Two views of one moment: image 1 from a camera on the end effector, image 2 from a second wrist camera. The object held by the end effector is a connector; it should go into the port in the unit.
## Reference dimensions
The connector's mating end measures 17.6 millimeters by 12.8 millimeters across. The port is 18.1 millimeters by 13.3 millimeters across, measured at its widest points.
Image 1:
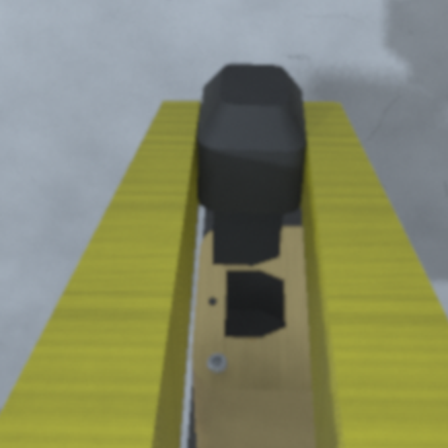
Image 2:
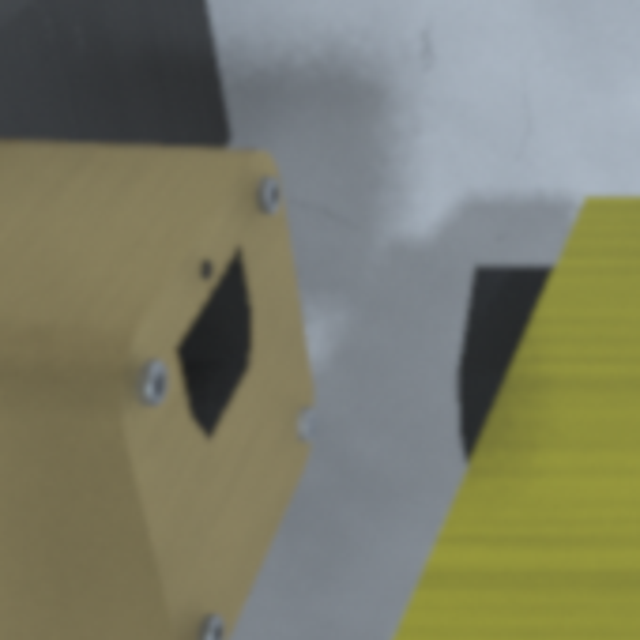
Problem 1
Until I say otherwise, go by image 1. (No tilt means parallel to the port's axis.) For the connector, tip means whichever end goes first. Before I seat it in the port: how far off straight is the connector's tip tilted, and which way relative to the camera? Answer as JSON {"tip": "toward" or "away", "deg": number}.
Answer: {"tip": "toward", "deg": 6}
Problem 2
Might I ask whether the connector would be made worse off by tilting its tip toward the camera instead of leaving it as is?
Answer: Yes
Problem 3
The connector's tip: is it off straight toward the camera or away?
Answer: Toward, by 6°.
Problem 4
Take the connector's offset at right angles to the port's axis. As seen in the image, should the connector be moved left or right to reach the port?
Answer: Right
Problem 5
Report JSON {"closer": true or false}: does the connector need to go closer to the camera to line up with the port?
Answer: {"closer": false}
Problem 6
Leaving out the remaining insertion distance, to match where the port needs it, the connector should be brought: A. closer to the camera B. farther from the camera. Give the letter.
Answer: B
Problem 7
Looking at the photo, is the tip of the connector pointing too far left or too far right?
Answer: It's pointing too far left.
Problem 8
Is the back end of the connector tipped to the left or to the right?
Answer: right
